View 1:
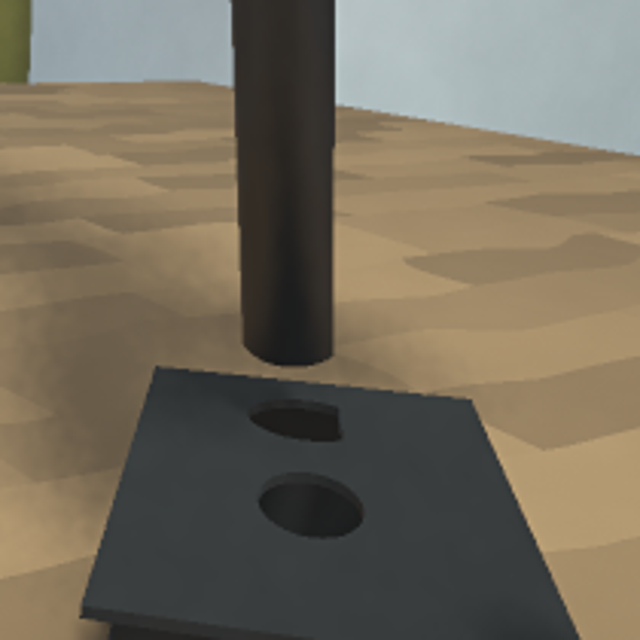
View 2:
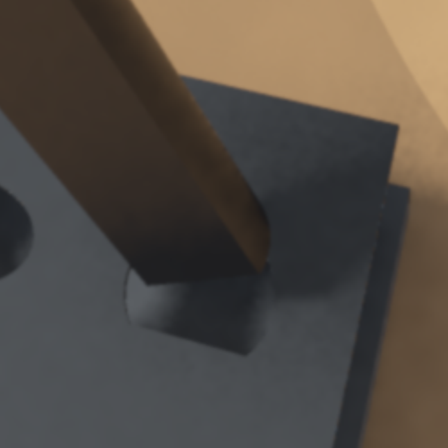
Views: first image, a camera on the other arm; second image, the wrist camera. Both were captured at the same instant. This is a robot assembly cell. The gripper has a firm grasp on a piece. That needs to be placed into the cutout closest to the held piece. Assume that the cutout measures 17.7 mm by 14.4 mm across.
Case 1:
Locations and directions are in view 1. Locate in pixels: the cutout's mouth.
(305, 419)
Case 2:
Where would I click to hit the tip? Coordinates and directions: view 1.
(292, 344)
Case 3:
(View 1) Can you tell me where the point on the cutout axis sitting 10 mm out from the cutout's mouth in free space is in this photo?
(310, 358)
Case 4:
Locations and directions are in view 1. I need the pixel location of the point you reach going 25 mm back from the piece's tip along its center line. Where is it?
(290, 198)
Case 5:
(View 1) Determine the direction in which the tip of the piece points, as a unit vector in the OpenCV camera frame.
[0.10, 0.91, 0.40]
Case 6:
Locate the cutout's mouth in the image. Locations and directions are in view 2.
(199, 292)
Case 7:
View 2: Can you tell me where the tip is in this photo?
(204, 245)
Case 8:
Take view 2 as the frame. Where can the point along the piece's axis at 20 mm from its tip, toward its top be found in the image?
(147, 166)
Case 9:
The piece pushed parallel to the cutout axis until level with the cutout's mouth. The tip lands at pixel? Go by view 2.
(214, 271)
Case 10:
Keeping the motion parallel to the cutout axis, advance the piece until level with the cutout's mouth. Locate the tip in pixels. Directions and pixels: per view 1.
(286, 414)
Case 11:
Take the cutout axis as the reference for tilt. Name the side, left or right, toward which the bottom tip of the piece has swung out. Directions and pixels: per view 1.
right
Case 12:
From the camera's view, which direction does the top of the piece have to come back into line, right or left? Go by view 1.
Right
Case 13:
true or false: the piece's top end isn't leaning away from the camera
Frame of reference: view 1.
true
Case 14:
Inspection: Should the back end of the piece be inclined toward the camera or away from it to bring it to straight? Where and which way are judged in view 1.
The back end should be inclined 13.4° away from the camera.
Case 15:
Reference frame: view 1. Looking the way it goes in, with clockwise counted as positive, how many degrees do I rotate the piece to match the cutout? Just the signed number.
+17.3
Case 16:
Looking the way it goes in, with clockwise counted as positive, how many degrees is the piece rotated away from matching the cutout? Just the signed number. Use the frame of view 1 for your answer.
-17.3
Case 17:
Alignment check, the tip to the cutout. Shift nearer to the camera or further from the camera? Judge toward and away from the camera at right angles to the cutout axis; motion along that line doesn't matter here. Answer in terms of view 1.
Nearer
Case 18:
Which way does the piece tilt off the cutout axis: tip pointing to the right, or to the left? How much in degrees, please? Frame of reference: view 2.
10.8° right
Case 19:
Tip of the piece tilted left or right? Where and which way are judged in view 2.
Right
